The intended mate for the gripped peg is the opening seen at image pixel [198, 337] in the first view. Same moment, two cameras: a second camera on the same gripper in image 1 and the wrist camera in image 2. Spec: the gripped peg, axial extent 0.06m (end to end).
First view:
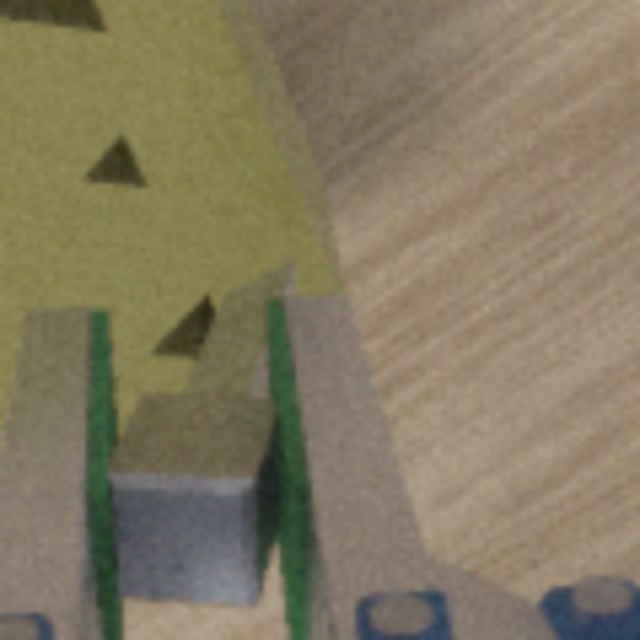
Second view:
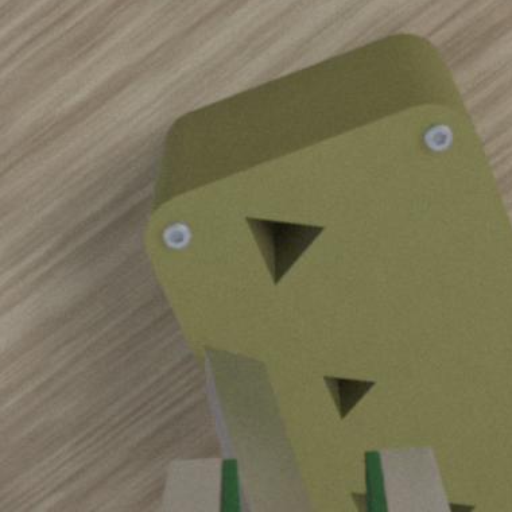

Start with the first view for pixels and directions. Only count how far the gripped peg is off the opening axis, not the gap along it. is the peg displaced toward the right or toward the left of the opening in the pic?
toward the right
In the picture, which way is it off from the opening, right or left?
right
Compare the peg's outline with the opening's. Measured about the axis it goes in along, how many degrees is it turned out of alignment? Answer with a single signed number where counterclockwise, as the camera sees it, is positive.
-19 degrees
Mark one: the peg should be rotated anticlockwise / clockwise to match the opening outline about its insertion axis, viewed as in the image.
anticlockwise
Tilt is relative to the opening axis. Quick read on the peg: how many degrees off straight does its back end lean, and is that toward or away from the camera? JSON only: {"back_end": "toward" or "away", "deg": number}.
{"back_end": "toward", "deg": 12}
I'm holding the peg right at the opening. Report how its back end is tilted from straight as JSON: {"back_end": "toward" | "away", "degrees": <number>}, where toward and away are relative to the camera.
{"back_end": "toward", "degrees": 12}
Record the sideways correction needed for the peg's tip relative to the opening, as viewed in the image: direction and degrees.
Left, 11°
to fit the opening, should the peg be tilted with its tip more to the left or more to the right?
left
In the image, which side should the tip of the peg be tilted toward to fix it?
Left
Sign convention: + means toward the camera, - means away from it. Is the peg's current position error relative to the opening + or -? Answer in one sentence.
The error is +.
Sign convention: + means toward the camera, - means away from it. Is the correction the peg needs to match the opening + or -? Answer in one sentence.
The correction is -.
